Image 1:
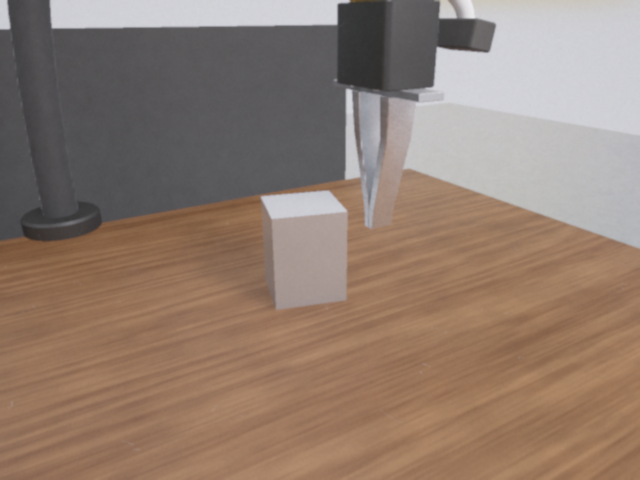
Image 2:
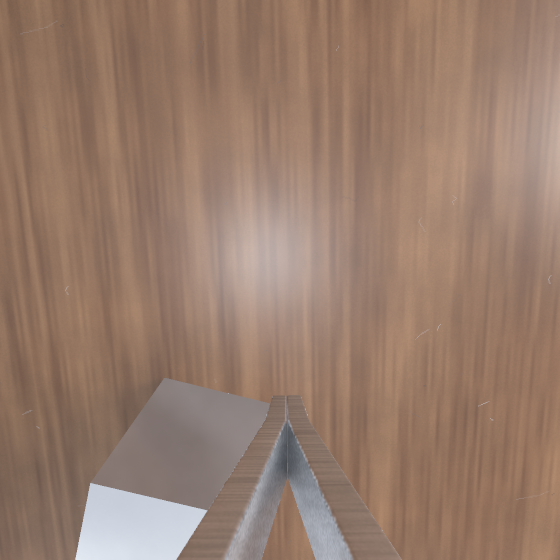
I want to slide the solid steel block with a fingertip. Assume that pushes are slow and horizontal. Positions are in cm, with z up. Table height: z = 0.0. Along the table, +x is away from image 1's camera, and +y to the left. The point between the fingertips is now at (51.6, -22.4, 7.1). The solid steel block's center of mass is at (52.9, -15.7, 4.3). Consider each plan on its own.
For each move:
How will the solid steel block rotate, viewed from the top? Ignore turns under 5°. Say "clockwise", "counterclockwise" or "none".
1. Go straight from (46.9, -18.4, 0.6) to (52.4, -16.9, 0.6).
counterclockwise
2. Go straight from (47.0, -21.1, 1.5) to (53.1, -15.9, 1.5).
counterclockwise
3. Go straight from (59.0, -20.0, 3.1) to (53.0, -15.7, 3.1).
counterclockwise
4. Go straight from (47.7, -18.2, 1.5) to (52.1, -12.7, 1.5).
clockwise
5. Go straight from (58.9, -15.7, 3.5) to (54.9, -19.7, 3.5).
clockwise
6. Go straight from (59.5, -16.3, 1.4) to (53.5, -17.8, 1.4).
clockwise
